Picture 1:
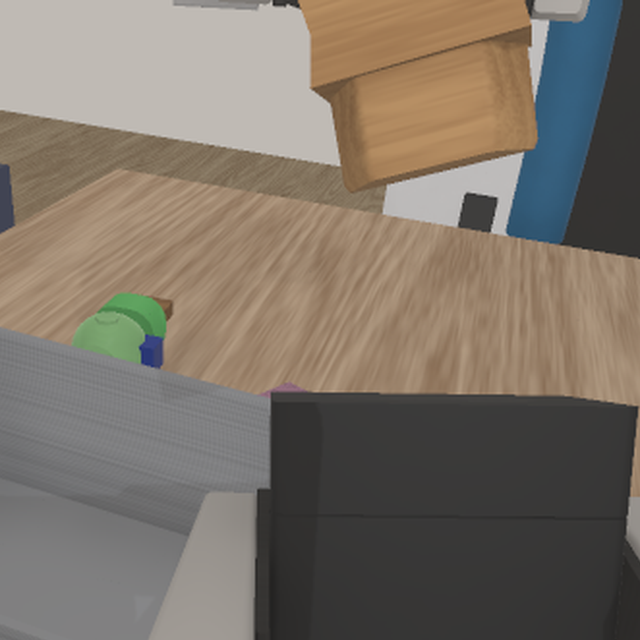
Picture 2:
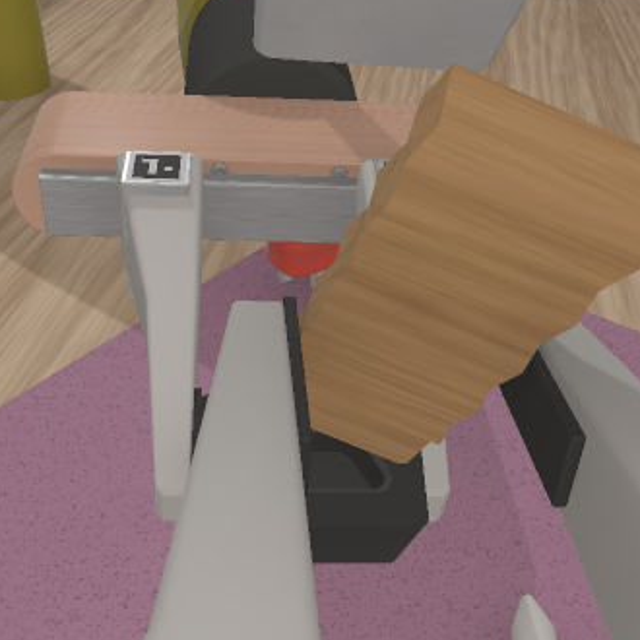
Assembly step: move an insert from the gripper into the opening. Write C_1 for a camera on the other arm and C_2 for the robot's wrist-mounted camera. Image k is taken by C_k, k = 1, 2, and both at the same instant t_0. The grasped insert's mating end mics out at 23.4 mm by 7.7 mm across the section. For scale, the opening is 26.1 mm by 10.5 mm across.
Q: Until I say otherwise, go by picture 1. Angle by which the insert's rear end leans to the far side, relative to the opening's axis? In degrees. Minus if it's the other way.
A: -5
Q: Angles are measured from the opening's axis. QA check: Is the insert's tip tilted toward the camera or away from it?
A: The tip is tilted 5° away from the camera.
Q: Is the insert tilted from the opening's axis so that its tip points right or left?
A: Right
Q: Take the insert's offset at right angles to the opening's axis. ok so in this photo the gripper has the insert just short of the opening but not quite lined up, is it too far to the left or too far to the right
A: too far to the left
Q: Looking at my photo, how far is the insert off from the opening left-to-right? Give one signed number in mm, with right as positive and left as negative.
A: -1.4 mm
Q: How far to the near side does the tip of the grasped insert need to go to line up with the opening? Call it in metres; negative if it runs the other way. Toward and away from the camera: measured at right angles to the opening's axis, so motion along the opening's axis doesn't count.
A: +0.0025
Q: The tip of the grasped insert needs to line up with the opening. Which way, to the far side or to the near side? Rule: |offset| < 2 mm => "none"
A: Near side
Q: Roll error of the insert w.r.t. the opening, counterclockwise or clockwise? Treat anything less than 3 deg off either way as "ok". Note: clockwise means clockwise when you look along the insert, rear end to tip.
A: Clockwise
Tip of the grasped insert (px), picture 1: (435, 169)
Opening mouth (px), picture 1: (436, 398)
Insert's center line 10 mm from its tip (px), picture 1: (423, 77)
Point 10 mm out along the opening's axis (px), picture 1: (440, 313)
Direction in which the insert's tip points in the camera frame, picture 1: [0.19, 0.95, 0.24]
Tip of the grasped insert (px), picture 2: (337, 415)
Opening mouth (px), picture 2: (311, 458)
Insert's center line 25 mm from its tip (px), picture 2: (405, 331)
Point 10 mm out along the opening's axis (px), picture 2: (317, 438)
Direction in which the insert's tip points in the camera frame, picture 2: [-0.27, 0.51, 0.81]
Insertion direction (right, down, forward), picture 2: [-0.07, 0.49, 0.87]
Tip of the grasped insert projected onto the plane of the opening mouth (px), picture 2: (316, 473)
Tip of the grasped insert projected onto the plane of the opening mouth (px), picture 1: (425, 397)
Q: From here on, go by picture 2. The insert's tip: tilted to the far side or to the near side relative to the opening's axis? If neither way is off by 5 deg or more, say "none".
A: Near side
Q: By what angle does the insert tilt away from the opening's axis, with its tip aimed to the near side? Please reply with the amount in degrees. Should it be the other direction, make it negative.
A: +7
